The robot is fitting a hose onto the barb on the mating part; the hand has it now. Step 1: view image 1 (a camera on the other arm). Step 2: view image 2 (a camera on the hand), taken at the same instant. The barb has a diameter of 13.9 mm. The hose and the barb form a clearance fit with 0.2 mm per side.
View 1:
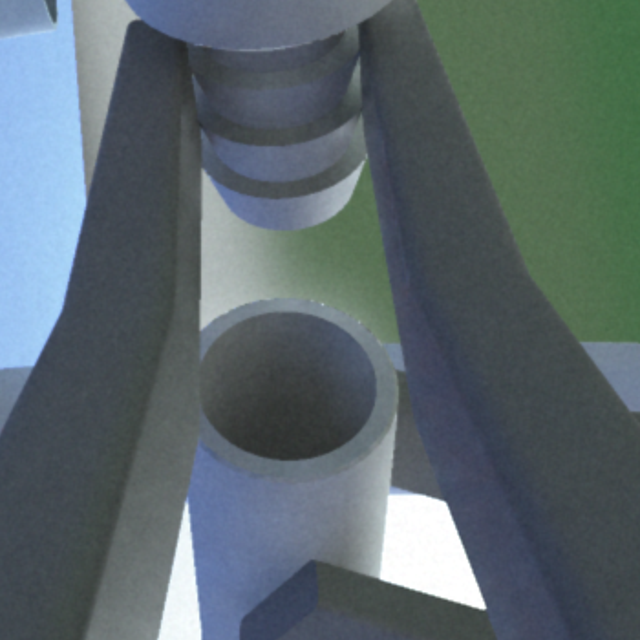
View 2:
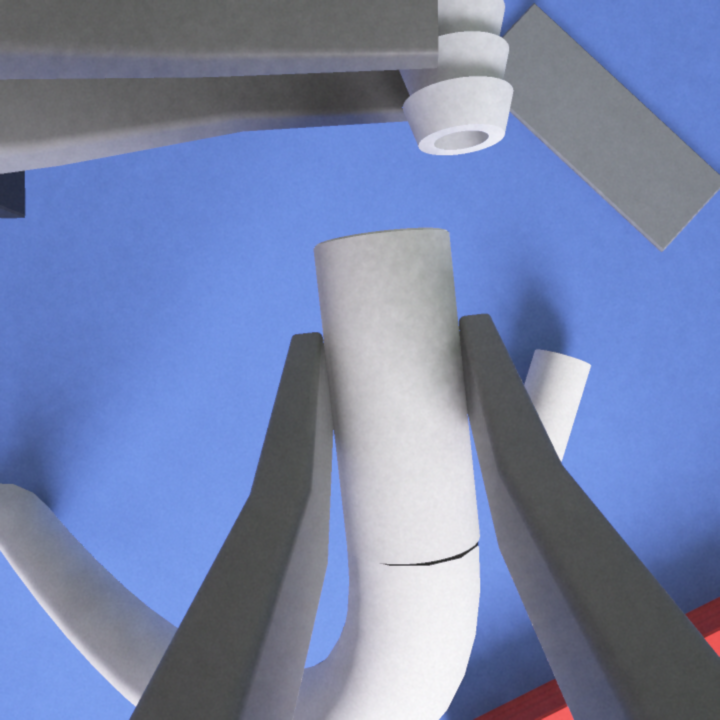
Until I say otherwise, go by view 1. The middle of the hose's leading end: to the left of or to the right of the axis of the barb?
Left
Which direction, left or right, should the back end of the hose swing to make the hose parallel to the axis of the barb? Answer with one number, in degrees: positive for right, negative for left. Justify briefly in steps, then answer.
Leading end at (286, 381)
30 mm back along its center line: (287, 570)
If it were straight, that would be at (309, 572)
The difference has a component of 22.0 px left
At about 10.42 px/mm, that's 22.0 / 10.42 = 2.1 mm
Its back end leans asin(2.1 / 30) = 4° that way, so its leading end points right
Answer: 4
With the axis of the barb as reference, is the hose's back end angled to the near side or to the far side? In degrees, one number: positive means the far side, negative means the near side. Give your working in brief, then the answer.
Leading end at (286, 381)
30 mm back along its center line: (287, 570)
If it were straight, that would be at (309, 572)
The difference has a component of 3.1 px to the far side
At about 9.89 px/mm, that's 3.1 / 9.89 = 0.3 mm
Its back end leans asin(0.3 / 30) = 1° that way, so its leading end points to the near side
Answer: 1
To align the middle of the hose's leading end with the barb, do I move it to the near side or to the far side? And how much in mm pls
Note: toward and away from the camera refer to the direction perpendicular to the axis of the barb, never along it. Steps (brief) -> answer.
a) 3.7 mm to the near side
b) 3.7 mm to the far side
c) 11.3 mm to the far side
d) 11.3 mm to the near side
View 1: leading end at (286, 381), barb at (287, 181)
View 2: leading end at (380, 239), barb at (461, 140)
Let g be the gap along the axis, d the offset away from view 1's camera, and s the offset to the right in view 1
s ≈ -1.8 mm
In view 1 it looks 15.9 mm out along the axis: 0.72 g - 0.7 d - 0.01 s = 15.9
In view 2 it looks -11.5 mm across the axis (right is positive): 0.99 d + 0.15 s = -11.5
Solving: g = 11.0 mm, d = -11.3 mm
Answer: c
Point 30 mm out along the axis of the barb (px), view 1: (309, 401)
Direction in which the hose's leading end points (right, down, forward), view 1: [-0.06, -0.76, -0.65]
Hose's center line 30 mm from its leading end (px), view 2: (405, 465)
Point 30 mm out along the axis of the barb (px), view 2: (484, 375)
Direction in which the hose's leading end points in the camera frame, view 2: [-0.11, -0.99, -0.06]
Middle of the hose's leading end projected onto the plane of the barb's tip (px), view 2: (372, 154)
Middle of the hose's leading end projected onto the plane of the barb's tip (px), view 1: (275, 290)
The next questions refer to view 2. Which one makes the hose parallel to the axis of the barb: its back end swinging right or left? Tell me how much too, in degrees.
0°
